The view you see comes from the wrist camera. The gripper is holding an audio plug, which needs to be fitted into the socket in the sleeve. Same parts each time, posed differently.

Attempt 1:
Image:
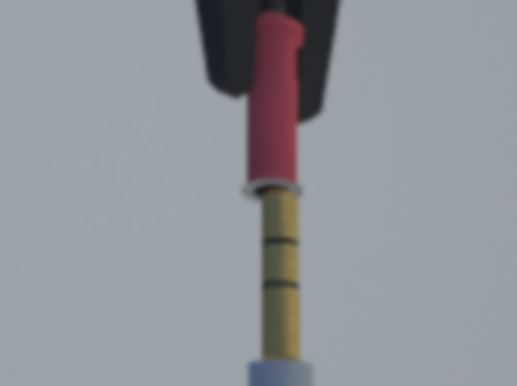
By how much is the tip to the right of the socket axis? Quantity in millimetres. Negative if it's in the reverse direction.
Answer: +1.4
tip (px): [279, 193]

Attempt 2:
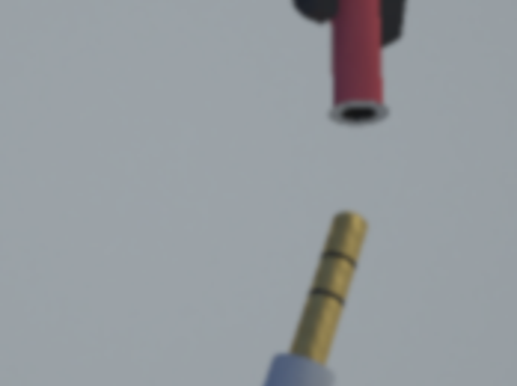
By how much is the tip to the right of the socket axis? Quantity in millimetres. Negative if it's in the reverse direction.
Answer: -1.9
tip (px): [352, 218]

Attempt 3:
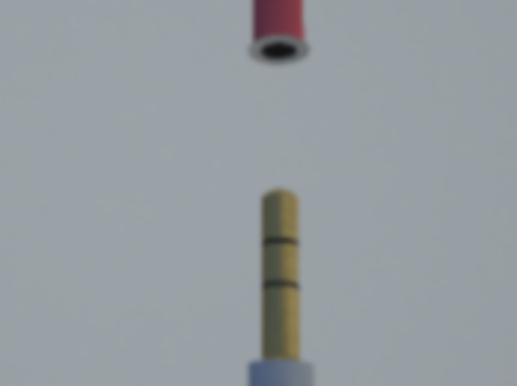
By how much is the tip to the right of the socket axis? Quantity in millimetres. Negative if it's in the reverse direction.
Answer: 0.0
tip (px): [279, 193]
